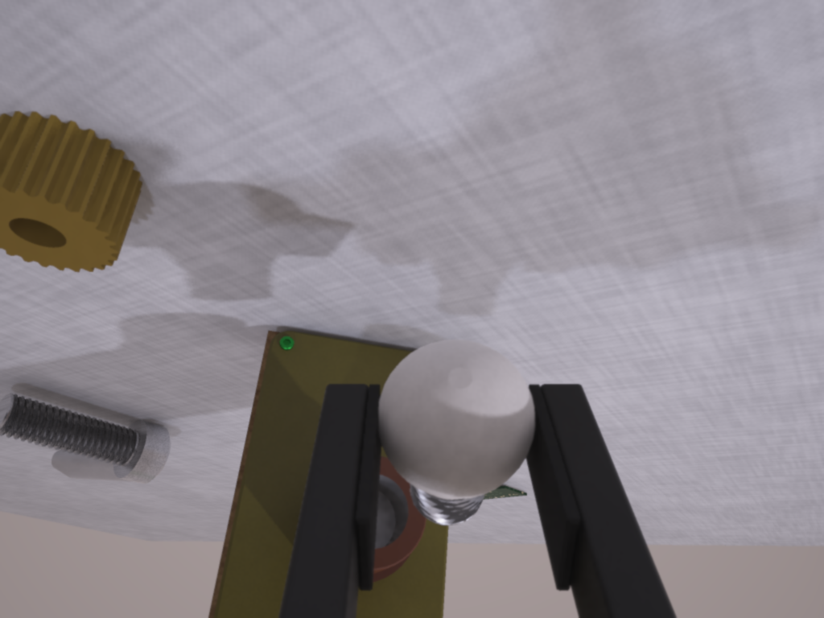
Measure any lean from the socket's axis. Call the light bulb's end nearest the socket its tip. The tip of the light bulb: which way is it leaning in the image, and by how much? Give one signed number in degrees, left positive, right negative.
-12.1°

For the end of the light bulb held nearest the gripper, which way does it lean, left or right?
left

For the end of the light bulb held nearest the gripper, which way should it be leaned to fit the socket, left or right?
right

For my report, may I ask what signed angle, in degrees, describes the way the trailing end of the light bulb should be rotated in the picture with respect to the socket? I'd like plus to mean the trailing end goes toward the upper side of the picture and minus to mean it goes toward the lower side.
-10.7°

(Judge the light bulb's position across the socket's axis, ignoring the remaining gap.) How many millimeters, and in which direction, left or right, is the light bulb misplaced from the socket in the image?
13.2 mm, right

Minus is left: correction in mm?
-13.2 mm

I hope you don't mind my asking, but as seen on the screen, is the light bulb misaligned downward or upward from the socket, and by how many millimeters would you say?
Upward, 1.5 mm

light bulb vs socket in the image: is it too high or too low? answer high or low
high
